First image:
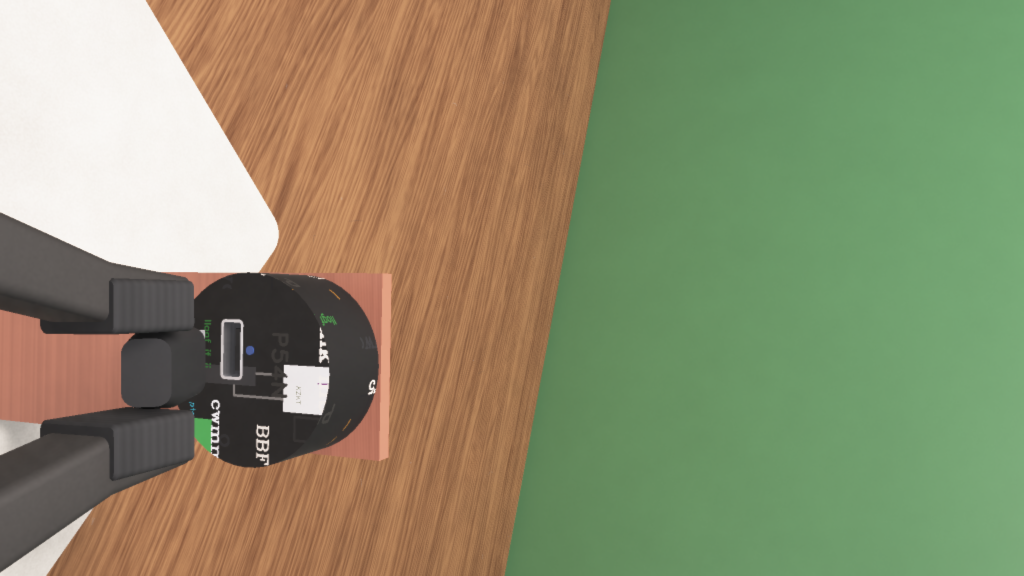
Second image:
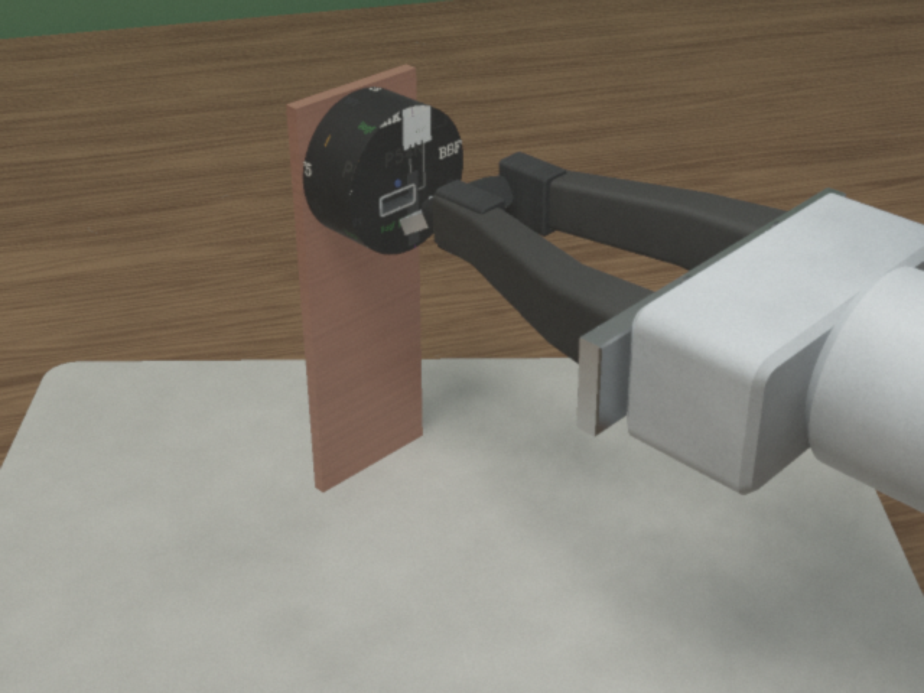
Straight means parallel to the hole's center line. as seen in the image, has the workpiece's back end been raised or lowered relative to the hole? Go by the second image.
it's been raised.
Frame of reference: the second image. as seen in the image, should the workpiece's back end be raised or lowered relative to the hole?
it should be lowered.
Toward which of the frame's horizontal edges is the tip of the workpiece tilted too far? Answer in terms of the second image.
Toward the bottom edge
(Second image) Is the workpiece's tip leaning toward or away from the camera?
It's leaning away from the camera.
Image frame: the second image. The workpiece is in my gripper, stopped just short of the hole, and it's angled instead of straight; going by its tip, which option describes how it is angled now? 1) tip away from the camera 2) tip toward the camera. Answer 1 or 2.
1
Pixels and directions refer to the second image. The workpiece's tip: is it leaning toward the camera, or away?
away
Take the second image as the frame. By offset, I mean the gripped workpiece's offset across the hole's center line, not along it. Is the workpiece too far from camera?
Yes
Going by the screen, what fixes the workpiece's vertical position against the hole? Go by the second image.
Bring it higher
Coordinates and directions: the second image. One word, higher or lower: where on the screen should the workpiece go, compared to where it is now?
higher
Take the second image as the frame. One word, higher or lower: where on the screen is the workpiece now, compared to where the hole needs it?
lower
